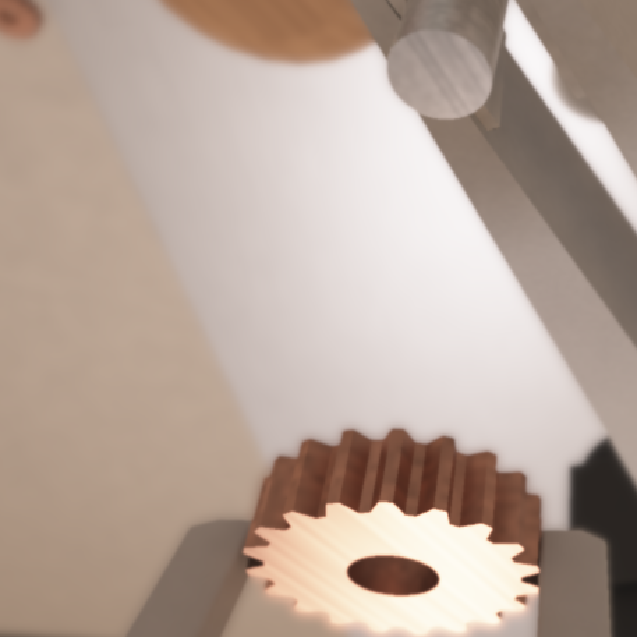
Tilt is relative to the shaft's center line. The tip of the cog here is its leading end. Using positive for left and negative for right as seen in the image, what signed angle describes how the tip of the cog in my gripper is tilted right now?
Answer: 3°

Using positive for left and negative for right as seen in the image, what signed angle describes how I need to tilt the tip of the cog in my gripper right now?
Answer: -3°

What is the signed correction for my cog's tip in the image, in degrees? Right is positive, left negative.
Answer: 3°

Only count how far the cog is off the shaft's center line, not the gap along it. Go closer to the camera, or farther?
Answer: Closer.

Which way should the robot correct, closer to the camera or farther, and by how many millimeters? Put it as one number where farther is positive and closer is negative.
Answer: -43 mm
